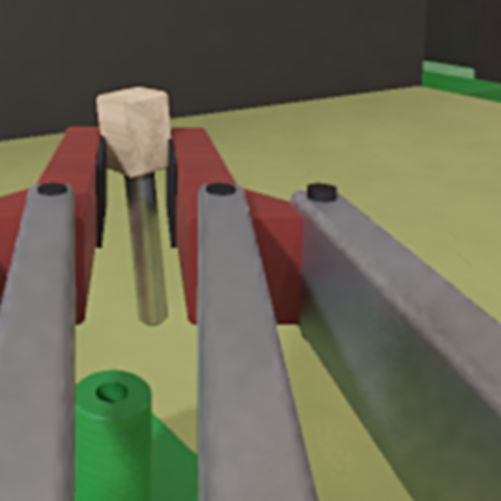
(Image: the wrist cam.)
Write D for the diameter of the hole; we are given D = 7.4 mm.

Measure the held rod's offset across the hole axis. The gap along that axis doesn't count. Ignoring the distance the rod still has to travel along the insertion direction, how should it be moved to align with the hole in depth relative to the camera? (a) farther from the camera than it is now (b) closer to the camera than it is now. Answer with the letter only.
a

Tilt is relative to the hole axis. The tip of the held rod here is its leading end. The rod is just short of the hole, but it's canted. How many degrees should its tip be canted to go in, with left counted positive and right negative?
+6°

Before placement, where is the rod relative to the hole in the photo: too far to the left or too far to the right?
It's too far to the right.

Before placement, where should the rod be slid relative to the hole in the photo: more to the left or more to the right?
It should be slid more to the left.
